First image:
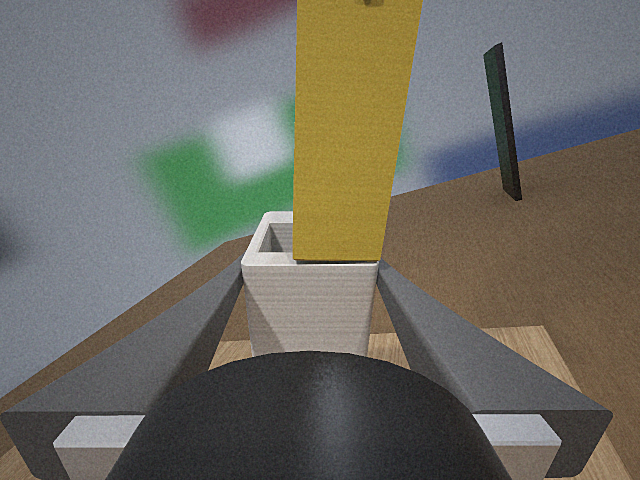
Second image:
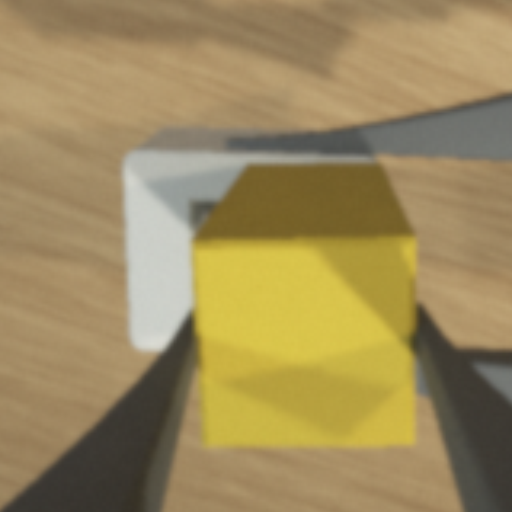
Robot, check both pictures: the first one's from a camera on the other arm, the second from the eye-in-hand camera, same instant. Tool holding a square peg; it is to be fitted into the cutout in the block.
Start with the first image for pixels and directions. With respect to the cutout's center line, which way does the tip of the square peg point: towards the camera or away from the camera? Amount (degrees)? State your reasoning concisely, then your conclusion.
If it were straight, the square peg would be seen about 65° from end-on
It's seen about 67° from end-on
Its tail end leans 67 - 65 = 2° away from the camera, so its tip points towards the camera
Answer: 2° towards
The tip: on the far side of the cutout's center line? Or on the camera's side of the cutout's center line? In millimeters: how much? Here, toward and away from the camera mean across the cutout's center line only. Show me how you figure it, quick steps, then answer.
The first image: tip at (331, 244), cutout at (302, 234)
The second image: tip at (315, 227), cutout at (262, 272)
Let g be the gap along the axis, d the offset away from the first image's camera, and s the offset to the right in the first image
s ≈ 15.5 mm
In the first image it looks -5.1 mm out along the axis: 0.92 g + 0.39 d - 0.02 s = -5.1
In the second image it looks 13.0 mm across the axis (right is positive): -0.99 d - 0.14 s = 13.0
Solving: g = 1.3 mm, d = -15.3 mm
Answer: 15.3 mm to the camera's side
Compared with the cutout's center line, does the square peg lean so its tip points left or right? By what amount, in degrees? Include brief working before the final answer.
Tip at (331, 244)
50 mm back along its center line: (339, 140)
If it were straight, that would be at (335, 140)
The difference has a component of 4.7 px right
At about 2.29 px/mm, that's 4.7 / 2.29 = 2.1 mm
Its tail end leans asin(2.1 / 50) = 2° that way, so its tip points left
Answer: 2° left
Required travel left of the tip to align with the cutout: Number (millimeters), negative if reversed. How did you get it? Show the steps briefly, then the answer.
Tip at (331, 244), cutout at (302, 234)
Gap along the axis ≈ 1.3 mm
Pushed straight in, it lands at (330, 246)
Its miss has a component of 28.6 px right
Scale that way ≈ 1.85 px/mm
Offset = 28.6 / 1.85 = 15.5 mm
Answer: 15.5
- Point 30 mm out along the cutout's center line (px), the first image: (301, 181)
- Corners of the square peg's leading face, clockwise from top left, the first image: (294, 230), (358, 231), (376, 261), (294, 260)
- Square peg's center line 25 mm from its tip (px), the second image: (313, 245)
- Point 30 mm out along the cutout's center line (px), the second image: (256, 303)
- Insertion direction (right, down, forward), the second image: [0.02, -0.33, 0.94]
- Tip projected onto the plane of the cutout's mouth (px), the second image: (315, 226)
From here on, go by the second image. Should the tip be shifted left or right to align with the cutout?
Left
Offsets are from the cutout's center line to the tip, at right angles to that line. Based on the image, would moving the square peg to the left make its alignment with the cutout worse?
No
